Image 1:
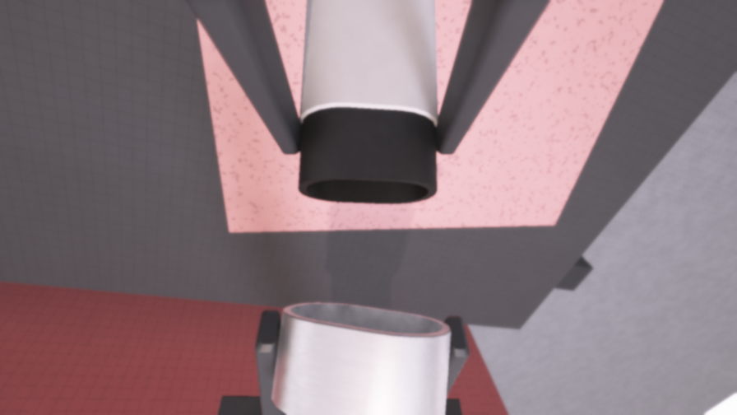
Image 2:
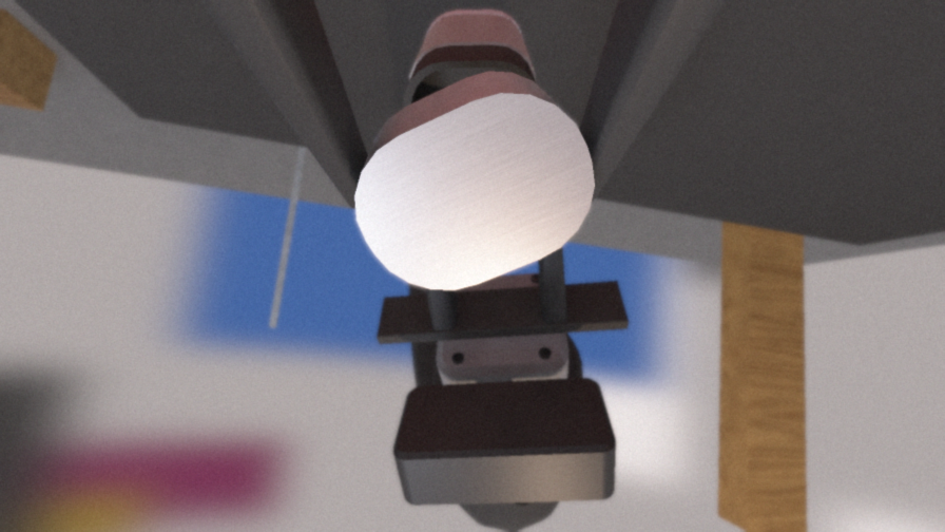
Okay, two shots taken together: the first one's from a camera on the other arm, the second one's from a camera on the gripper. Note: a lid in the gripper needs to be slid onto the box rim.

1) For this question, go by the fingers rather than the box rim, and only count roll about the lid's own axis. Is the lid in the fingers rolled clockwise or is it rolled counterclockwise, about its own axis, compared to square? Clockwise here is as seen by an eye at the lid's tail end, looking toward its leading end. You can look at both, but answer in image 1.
Counterclockwise
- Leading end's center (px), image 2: (468, 163)
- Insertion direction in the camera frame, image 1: [0.02, -0.98, 0.21]
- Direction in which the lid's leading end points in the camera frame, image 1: [0.10, -0.99, 0.12]
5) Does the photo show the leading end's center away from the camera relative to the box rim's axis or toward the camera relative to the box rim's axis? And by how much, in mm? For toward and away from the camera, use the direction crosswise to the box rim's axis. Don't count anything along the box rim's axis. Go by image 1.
Away, 0.5 mm
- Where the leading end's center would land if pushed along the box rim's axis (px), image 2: (470, 112)
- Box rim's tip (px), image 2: (471, 114)
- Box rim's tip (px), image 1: (367, 192)
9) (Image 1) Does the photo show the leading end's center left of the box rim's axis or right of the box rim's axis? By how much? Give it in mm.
Right, 0.1 mm
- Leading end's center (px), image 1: (366, 316)
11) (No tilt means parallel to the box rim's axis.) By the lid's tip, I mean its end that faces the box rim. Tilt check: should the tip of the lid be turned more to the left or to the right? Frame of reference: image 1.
left
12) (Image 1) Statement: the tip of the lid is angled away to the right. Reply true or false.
true
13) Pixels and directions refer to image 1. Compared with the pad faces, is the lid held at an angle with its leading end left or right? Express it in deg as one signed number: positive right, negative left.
3
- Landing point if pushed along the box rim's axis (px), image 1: (368, 193)
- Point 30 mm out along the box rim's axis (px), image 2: (469, 166)
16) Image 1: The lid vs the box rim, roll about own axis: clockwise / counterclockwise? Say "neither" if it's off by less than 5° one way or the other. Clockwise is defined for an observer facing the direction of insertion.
Counterclockwise
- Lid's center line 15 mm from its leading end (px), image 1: (359, 383)
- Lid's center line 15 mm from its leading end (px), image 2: (473, 193)
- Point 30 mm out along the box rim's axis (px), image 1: (365, 317)
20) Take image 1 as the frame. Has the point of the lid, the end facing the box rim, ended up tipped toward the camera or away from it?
Toward the camera
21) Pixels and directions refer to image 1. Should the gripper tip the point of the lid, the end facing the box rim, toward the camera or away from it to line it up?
Away from it
